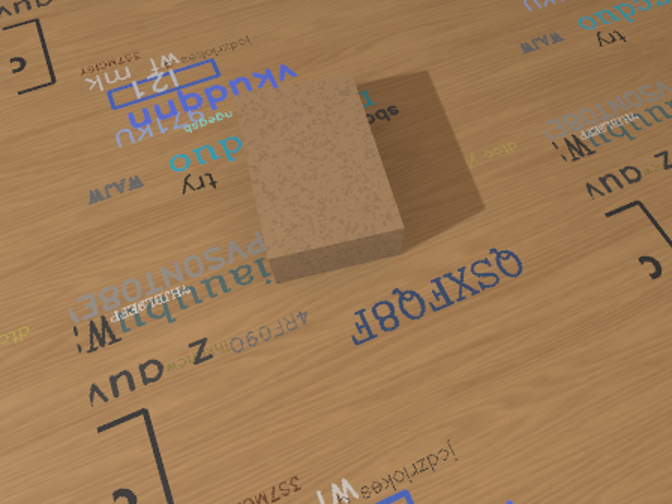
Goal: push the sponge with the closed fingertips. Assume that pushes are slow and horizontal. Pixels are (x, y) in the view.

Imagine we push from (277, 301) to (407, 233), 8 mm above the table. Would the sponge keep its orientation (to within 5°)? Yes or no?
No

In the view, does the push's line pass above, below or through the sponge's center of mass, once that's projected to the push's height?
Below it
